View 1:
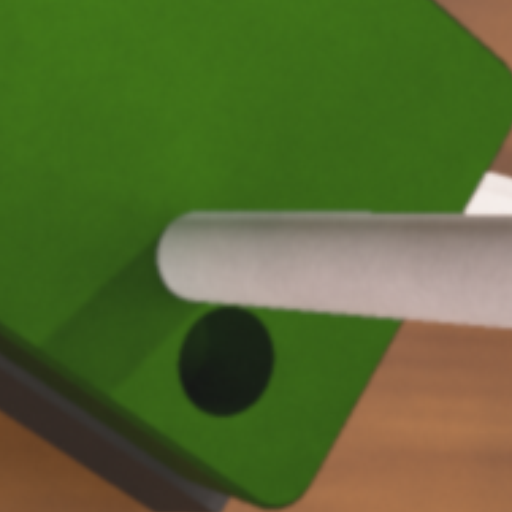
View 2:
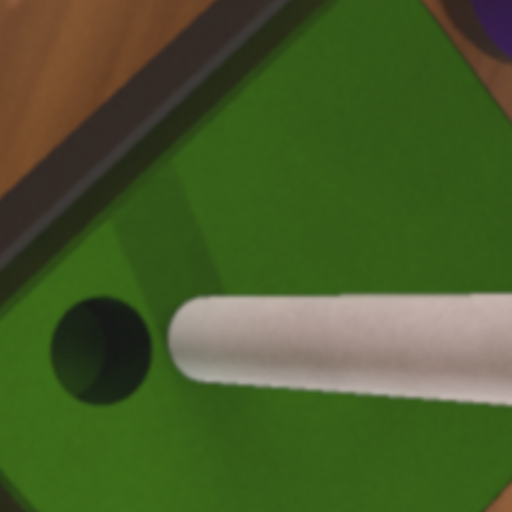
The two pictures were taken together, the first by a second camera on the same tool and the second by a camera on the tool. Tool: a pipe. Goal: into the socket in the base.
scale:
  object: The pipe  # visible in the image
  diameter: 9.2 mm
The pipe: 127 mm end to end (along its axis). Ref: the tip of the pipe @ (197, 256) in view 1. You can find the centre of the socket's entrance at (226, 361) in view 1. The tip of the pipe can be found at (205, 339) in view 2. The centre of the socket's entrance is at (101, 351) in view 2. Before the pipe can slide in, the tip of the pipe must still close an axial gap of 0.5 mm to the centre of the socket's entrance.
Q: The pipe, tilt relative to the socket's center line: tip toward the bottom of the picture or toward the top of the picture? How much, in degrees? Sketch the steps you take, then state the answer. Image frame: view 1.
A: Tip at (197, 256)
30 mm back along its center line: (357, 263)
If it were straight, that would be at (362, 285)
The difference has a component of 20.0 px toward the top of the picture
At about 10.98 px/mm, that's 20.0 / 10.98 = 1.8 mm
Its tail end leans asin(1.8 / 30) = 3° that way, so its tip points toward the bottom of the picture
So: 3 degrees down
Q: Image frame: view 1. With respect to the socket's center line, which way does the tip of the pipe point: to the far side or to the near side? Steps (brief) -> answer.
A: Tip at (197, 256)
30 mm back along its center line: (357, 263)
If it were straight, that would be at (362, 285)
The difference has a component of 9.5 px to the near side
At about 9.08 px/mm, that's 9.5 / 9.08 = 1.0 mm
Its tail end leans asin(1.0 / 30) = 2° that way, so its tip points to the far side
So: far side
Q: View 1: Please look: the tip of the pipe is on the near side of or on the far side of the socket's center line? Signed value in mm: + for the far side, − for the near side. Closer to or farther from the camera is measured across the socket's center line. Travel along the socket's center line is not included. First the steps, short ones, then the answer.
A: View 1: tip at (197, 256), socket at (226, 361)
View 2: tip at (205, 339), socket at (101, 351)
Let g be the gap along the axis, d the offset away from view 1's camera, and s the offset downward in view 1
s ≈ -10.2 mm
In view 1 it looks -5.8 mm out along the axis: 0.53 g + 0.85 d + 0.04 s = -5.8
In view 2 it looks 11.4 mm out along the axis: 0.36 g - 0.37 d - 0.86 s = 11.4
Solving: g = 0.5 mm, d = -6.6 mm
So: -6.6
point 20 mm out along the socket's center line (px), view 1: (332, 390)
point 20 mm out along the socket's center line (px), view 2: (175, 356)
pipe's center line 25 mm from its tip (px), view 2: (327, 343)
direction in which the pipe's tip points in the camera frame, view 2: [-0.42, -0.01, 0.91]
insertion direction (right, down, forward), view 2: [-0.36, -0.01, 0.93]
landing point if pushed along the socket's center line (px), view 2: (203, 339)
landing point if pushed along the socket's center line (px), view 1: (194, 256)
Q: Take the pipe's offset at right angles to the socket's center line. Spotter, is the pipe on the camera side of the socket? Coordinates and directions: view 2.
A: No
